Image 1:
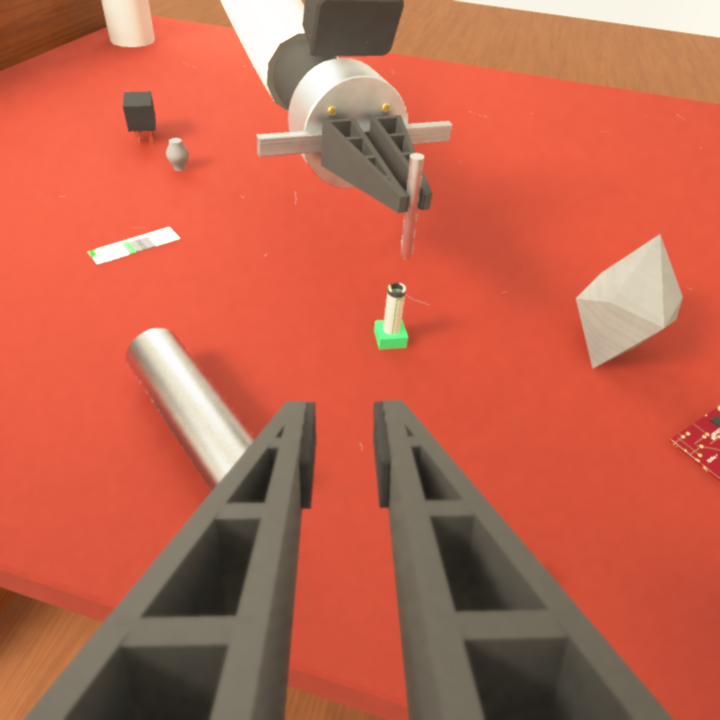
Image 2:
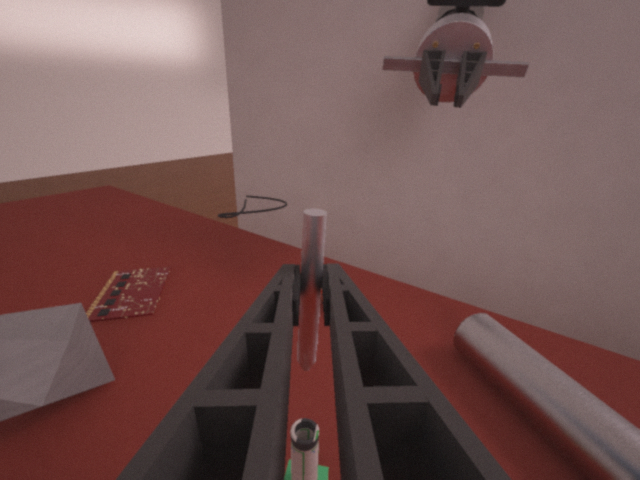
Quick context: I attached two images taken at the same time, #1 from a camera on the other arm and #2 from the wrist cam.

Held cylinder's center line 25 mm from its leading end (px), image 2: (309, 309)
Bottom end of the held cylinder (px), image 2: (306, 367)
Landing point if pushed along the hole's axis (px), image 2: (305, 415)
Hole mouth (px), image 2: (304, 430)
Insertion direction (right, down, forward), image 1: [-0.06, 0.71, 0.70]
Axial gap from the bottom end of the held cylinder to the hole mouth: 24.8 mm
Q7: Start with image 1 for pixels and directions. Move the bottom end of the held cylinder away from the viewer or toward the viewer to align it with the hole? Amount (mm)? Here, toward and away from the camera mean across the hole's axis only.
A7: Away, 5.3 mm
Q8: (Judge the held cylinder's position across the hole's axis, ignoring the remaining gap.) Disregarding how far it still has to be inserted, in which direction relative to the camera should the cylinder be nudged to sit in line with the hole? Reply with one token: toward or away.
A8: away
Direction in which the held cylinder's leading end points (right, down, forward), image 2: [-0.06, 0.92, 0.39]
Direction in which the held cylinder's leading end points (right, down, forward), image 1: [-0.03, 0.70, 0.71]
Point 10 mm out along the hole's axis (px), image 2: (305, 411)
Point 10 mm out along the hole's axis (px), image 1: (399, 273)
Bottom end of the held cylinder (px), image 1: (406, 258)
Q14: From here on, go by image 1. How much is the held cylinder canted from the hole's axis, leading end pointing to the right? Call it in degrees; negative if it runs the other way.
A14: 2
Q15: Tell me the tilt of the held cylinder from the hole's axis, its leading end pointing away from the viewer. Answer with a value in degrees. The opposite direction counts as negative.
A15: 1
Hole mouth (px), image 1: (397, 287)
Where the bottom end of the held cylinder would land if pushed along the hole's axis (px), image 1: (400, 293)
